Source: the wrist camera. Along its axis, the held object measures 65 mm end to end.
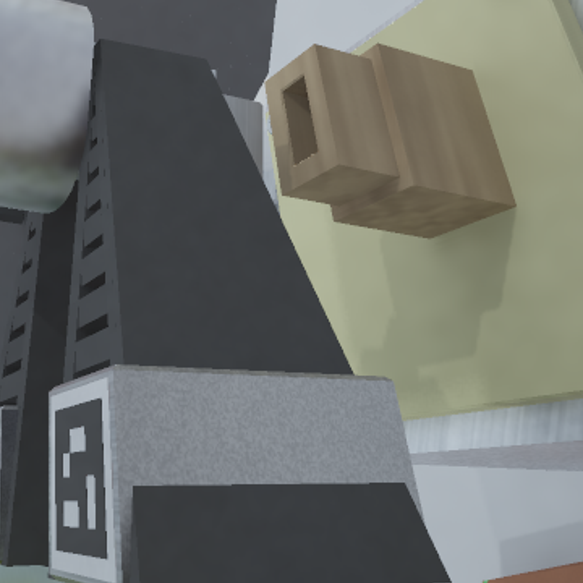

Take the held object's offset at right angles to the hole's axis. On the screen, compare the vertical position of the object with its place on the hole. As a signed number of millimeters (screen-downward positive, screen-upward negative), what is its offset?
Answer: +5.7 mm
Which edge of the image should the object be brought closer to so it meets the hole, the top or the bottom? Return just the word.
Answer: top
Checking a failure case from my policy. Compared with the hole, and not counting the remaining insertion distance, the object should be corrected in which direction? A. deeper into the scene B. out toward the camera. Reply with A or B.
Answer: B
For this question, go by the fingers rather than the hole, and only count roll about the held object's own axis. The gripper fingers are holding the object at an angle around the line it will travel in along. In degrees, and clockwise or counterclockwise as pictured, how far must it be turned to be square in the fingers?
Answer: 11 degrees, counterclockwise
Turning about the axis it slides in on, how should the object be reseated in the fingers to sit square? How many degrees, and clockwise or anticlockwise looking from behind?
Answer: 11 degrees anticlockwise
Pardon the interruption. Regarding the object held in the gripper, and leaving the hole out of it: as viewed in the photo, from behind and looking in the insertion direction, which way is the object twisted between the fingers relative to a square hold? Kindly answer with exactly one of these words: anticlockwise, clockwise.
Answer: clockwise
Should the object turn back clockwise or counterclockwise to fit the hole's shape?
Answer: counterclockwise
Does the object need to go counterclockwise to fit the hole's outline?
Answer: Yes
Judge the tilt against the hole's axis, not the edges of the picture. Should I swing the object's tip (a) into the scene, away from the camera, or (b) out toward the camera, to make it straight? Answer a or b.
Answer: a
